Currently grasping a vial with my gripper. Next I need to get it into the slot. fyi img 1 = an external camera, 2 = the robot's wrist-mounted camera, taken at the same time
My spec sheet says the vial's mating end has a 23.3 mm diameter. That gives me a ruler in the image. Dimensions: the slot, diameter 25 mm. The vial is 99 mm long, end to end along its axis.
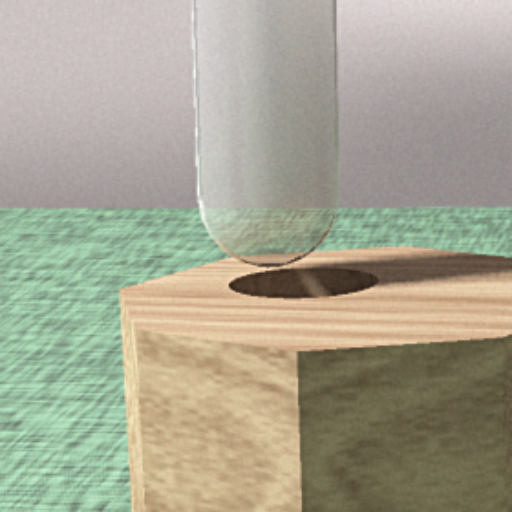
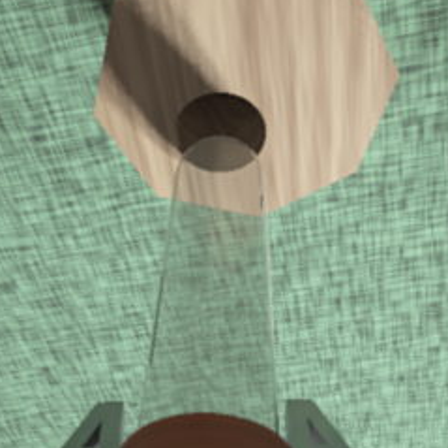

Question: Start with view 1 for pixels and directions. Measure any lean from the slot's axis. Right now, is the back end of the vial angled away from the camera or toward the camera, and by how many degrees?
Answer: Away from the camera, 2 degrees
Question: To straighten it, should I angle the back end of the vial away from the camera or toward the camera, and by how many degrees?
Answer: Toward the camera, 2 degrees
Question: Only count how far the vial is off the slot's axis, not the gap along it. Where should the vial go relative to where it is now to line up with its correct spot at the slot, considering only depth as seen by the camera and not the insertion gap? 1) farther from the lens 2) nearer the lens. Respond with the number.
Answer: 2
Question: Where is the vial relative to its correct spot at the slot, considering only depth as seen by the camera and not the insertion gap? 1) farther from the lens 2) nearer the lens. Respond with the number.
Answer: 1
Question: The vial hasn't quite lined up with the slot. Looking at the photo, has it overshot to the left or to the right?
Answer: It has overshot to the left.
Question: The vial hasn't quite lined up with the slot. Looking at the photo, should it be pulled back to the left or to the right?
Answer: It should be pulled back to the right.
